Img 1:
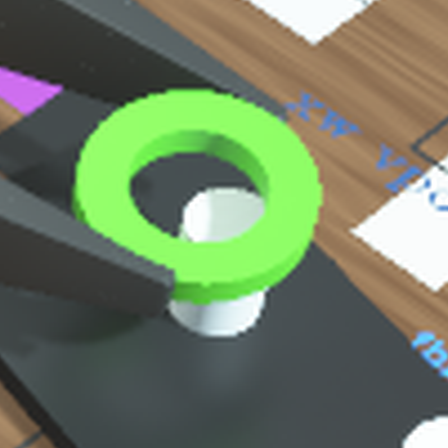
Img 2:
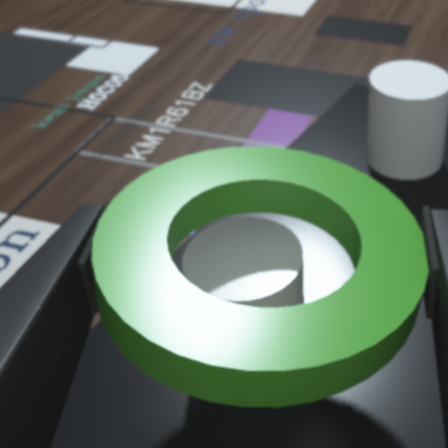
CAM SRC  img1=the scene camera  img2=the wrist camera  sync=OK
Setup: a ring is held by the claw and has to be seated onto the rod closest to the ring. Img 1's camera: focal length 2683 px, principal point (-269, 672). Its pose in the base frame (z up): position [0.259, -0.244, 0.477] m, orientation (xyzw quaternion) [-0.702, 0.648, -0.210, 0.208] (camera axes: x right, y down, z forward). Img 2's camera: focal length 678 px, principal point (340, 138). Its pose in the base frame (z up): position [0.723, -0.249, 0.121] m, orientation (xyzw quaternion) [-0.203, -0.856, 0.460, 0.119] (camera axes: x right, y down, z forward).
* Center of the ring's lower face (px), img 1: (193, 207)
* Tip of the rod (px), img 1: (232, 223)
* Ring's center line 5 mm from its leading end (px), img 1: (196, 193)
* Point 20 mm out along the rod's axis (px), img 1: (249, 160)
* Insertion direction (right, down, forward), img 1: [-0.03, 0.56, 0.83]
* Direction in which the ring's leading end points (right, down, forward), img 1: [0.01, 0.47, 0.88]
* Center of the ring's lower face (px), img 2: (263, 271)
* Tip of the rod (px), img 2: (243, 255)
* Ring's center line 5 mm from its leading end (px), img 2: (265, 249)
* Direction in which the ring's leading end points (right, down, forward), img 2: [-0.12, 0.84, 0.52]
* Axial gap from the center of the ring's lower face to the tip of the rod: 4.5 mm
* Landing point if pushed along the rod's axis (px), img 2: (264, 290)
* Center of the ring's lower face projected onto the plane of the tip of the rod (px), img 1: (190, 221)

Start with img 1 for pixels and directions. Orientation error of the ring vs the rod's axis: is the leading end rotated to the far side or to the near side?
Far side

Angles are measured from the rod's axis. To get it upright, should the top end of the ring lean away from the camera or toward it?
away

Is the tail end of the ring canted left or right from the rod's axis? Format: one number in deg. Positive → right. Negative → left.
0

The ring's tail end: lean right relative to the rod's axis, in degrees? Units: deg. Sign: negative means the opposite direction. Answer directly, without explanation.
0

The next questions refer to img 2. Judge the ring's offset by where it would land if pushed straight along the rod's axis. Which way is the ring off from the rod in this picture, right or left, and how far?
Right, 3.3 mm

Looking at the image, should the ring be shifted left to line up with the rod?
Yes

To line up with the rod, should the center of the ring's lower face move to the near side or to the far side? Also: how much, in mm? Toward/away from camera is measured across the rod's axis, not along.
Far side, 9.2 mm

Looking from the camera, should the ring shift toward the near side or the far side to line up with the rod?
Far side
